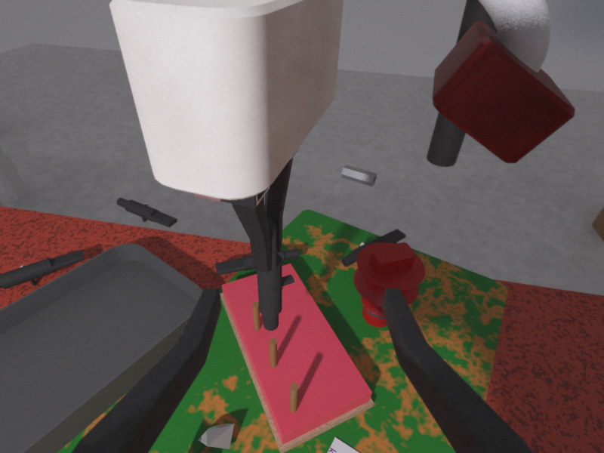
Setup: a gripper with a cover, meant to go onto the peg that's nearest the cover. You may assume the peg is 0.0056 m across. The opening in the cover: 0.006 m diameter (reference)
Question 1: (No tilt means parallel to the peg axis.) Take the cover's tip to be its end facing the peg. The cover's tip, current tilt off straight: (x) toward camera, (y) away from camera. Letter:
x
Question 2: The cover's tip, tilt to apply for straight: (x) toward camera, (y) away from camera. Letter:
y
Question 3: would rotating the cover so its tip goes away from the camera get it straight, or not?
yes
